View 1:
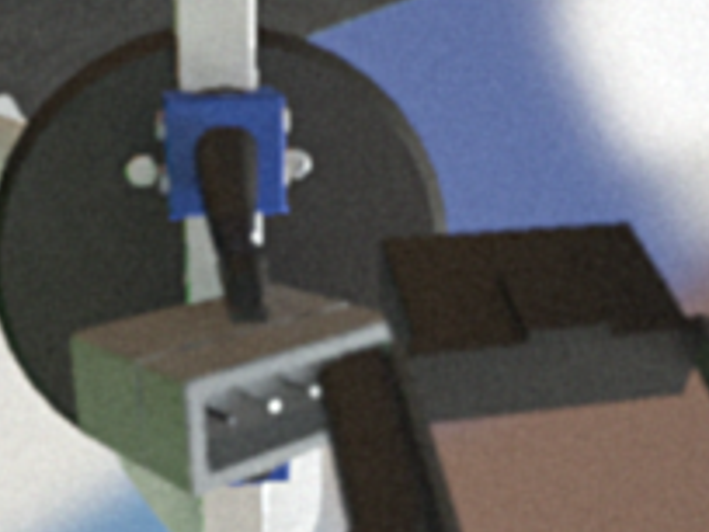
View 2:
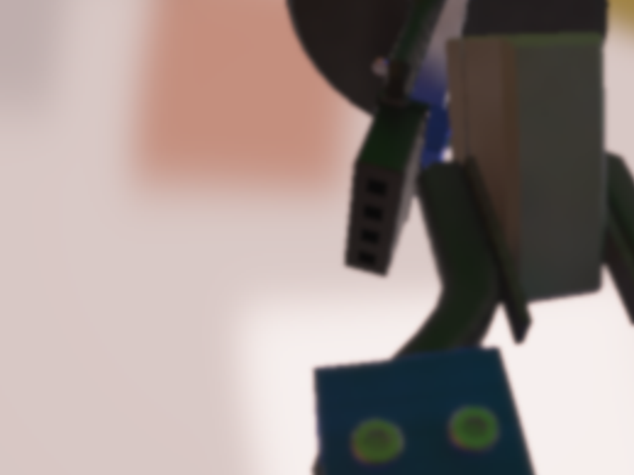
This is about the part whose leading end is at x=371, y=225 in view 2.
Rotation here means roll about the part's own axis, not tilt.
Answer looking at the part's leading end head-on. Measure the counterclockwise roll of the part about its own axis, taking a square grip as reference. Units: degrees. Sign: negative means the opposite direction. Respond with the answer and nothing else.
0
